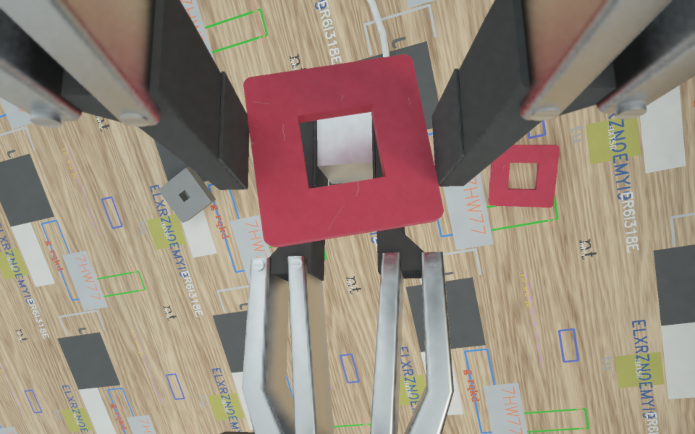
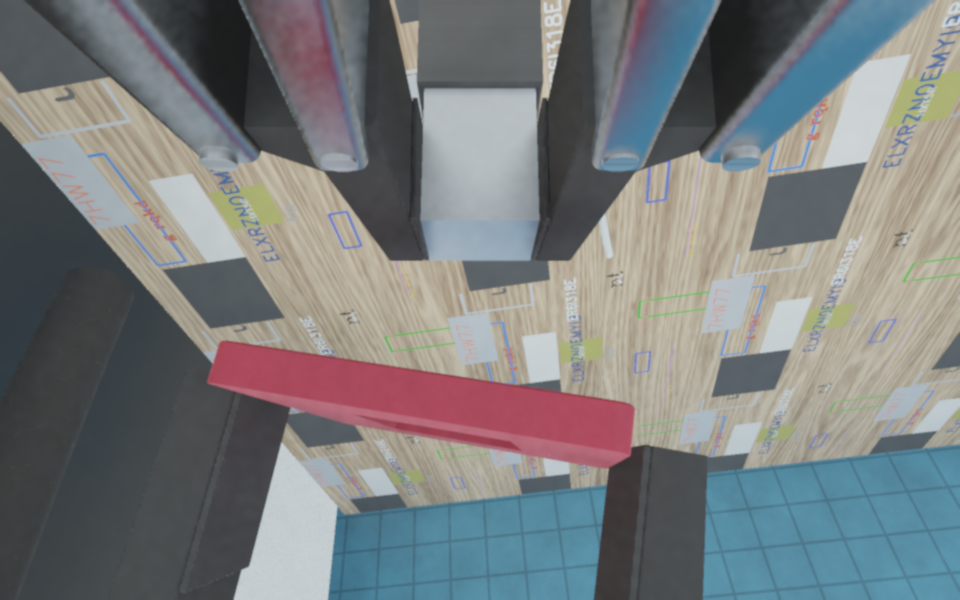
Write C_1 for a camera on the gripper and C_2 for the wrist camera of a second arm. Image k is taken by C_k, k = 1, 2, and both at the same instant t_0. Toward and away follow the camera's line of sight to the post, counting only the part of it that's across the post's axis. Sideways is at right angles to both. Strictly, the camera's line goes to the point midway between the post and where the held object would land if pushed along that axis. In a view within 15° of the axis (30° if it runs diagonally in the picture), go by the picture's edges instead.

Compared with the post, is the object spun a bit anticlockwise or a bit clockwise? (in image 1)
anticlockwise

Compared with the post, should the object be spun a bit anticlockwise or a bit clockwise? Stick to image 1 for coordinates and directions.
clockwise

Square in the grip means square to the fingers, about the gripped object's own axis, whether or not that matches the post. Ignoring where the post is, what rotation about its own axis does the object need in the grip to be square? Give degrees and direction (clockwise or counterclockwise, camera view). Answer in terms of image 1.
8° clockwise

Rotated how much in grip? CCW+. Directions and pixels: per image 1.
+8°

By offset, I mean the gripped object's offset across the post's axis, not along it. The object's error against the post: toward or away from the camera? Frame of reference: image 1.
Toward

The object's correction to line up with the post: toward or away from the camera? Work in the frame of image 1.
Away

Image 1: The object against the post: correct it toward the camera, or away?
away

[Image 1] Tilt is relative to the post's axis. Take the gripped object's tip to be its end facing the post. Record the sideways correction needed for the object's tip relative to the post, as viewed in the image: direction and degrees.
Right, 9°
